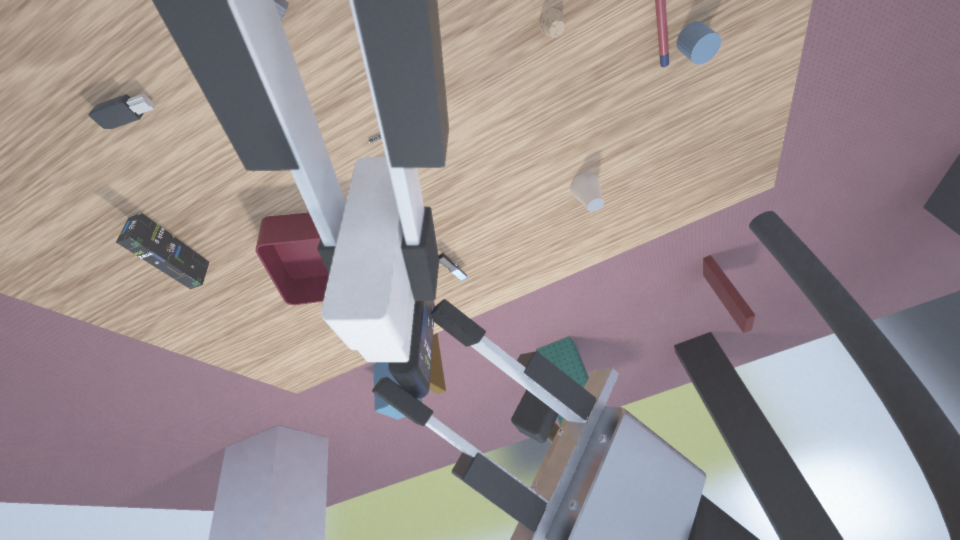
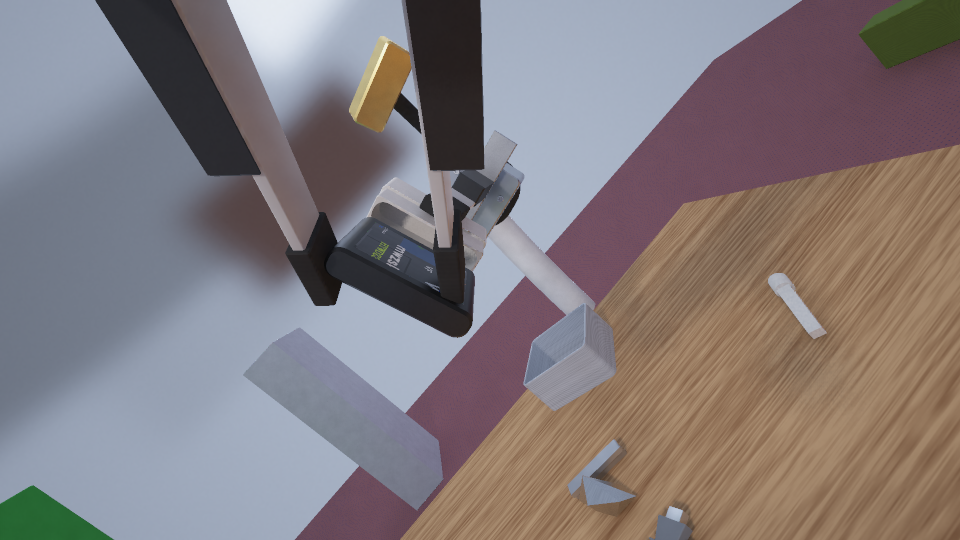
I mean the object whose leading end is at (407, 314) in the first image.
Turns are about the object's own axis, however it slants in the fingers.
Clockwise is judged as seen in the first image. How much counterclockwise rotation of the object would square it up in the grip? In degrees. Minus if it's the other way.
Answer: -32
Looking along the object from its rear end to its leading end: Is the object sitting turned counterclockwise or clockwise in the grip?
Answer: clockwise
